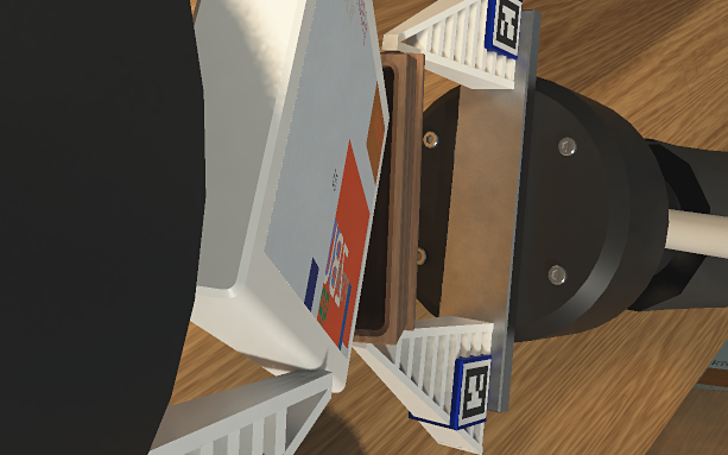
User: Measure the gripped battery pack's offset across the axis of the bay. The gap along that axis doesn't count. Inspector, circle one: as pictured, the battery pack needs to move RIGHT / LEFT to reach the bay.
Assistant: Right
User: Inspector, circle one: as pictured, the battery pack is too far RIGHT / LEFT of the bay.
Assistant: Left
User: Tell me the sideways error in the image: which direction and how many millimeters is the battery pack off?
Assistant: Left, 1.2 mm
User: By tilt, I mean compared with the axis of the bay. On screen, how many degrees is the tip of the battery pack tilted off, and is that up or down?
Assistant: 22°, down
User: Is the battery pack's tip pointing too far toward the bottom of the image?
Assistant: Yes
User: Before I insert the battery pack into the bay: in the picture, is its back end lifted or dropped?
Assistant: Lifted
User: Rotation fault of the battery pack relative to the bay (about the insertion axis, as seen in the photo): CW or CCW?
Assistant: CW
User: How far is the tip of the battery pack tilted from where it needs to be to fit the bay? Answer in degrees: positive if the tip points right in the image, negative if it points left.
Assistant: -4°
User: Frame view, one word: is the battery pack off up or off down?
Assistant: down
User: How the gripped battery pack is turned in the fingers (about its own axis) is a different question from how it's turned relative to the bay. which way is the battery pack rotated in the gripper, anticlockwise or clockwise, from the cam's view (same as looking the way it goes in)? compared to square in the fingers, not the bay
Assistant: clockwise
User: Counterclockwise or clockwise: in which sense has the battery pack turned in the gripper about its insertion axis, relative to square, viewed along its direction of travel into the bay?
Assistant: Clockwise
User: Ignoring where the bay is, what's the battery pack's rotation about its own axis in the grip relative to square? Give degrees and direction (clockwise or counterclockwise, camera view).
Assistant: 5° clockwise
